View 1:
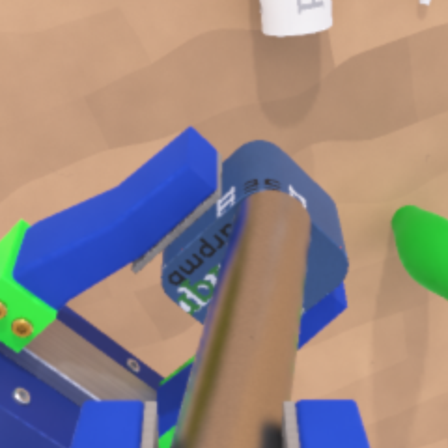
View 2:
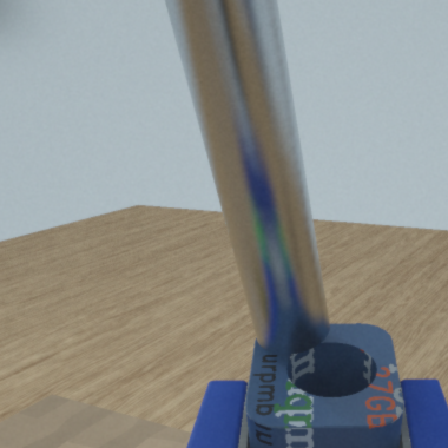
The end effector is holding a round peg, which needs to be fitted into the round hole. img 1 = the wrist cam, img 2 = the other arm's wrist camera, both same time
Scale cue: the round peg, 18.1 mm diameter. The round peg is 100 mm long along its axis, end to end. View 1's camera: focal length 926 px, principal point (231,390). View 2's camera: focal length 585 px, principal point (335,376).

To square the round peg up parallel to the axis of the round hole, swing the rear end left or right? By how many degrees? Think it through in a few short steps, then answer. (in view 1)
Tip at (271,227)
50 mm back along its center line: (247,349)
If it were straight, that would be at (285,361)
The difference has a component of 36.4 px left
At about 5.41 px/mm, that's 36.4 / 5.41 = 6.7 mm
Its rear end leans asin(6.7 / 50) = 8° that way, so its tip points right
Answer: right, 8°
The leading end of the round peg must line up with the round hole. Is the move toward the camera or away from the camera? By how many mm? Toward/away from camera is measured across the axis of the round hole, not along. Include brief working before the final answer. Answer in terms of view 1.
View 1: tip at (271,227), round hole at (260,278)
View 2: tip at (293,330), round hole at (331,368)
Let g be the gap along the axis, d the offset away from view 1's camera, and s the offset to the right in view 1
s ≈ 3.7 mm
In view 1 it looks -11.4 mm out along the axis: 0.54 g + 0.84 d - 0.01 s = -11.4
In view 2 it looks 9.2 mm out along the axis: 0.79 g - 0.37 d + 0.48 s = 9.2
Solving: g = 2.4 mm, d = -15.0 mm
Answer: away, 15.0 mm
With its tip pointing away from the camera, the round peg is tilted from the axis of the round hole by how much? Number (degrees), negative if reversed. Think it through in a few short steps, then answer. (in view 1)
If it were straight, the round peg would be seen about 30° from end-on
It's seen about 27° from end-on
Its rear end leans 30 - 27 = 3° toward the camera, so its tip points away from the camera
Answer: 3
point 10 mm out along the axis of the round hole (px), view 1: (262,302)
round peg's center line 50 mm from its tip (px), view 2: (247,119)
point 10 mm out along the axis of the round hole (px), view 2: (332,332)
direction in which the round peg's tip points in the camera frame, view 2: [0.12, 0.74, 0.67]
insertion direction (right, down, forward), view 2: [-0.01, 0.79, 0.62]
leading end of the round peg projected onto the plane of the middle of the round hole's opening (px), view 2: (293,338)
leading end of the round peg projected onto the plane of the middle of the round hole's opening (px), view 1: (271,222)
